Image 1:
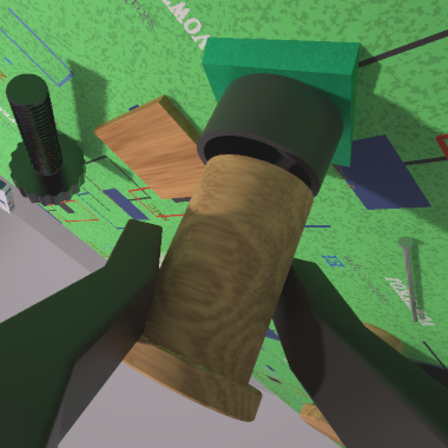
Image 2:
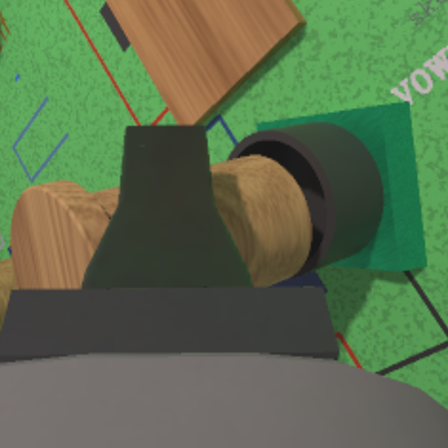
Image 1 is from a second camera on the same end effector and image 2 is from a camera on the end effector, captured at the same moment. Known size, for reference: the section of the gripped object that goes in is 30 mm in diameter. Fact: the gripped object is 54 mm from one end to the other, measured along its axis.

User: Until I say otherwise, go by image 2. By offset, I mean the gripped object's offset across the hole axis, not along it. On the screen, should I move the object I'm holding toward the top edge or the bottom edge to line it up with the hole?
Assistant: top
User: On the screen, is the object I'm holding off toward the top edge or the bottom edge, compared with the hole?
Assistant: bottom
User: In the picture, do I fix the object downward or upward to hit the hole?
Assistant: Fix it upward in the picture.
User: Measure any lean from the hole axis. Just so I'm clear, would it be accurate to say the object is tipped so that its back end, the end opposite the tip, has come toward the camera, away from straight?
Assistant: No
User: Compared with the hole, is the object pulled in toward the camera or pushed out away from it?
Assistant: Pushed out
